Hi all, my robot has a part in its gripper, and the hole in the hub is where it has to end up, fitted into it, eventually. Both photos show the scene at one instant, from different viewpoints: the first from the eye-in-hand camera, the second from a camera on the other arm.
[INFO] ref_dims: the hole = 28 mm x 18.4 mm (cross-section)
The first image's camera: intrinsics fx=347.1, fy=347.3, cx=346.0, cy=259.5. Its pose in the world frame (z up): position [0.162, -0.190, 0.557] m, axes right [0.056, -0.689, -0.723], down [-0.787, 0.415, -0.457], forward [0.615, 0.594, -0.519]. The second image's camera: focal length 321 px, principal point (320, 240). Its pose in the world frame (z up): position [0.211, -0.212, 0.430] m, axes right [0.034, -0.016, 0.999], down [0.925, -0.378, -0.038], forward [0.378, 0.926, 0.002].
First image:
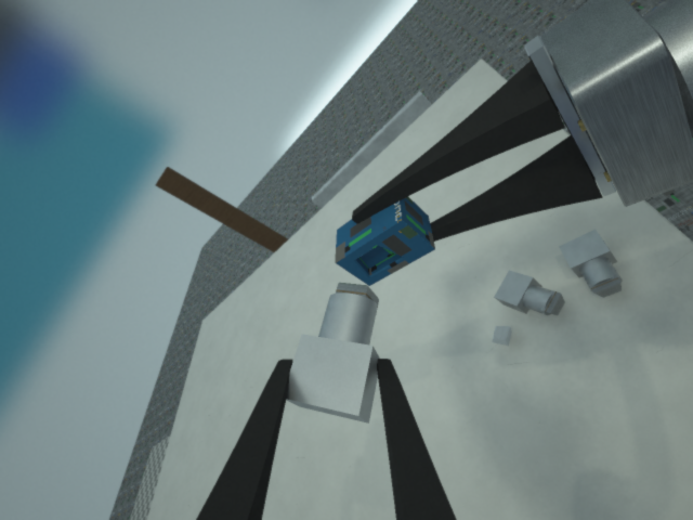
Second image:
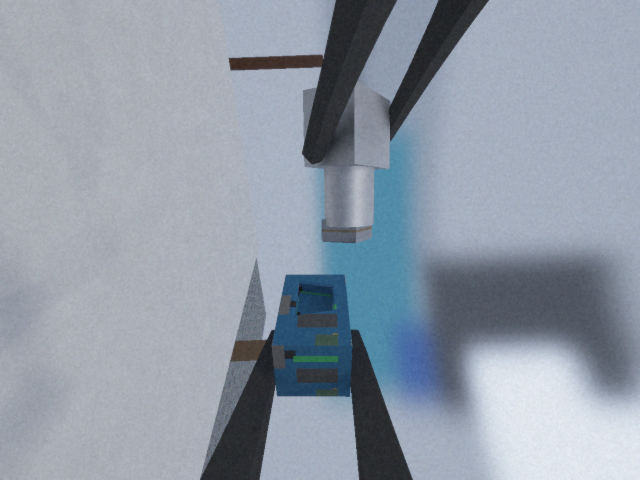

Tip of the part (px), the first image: (356, 289)
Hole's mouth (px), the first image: (376, 260)
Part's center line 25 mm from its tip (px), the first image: (345, 332)
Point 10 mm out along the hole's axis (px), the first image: (377, 272)
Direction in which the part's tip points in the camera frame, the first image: [0.23, -0.85, 0.47]
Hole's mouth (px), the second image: (314, 296)
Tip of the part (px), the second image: (349, 239)
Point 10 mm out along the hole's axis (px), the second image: (314, 280)
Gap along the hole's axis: 31.8 mm
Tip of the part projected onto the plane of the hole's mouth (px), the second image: (347, 294)
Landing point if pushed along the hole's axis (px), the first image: (356, 249)
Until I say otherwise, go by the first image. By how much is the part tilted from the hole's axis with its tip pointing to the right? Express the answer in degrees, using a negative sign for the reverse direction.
+13
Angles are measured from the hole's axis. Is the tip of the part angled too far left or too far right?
Too far right
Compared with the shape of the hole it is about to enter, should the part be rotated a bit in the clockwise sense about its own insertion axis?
No
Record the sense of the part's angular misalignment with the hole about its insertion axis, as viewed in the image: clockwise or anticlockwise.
clockwise
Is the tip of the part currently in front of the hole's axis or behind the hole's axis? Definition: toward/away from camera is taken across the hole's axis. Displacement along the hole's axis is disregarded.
In front
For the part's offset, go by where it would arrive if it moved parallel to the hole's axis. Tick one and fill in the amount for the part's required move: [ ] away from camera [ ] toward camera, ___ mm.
Away from camera, 11.6 mm
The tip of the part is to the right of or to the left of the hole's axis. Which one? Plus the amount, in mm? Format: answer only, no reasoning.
Left, 12.6 mm
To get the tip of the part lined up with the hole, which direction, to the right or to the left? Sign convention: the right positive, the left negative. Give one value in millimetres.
+12.6
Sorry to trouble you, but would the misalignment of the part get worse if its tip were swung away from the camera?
No
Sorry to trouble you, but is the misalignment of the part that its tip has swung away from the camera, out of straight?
No
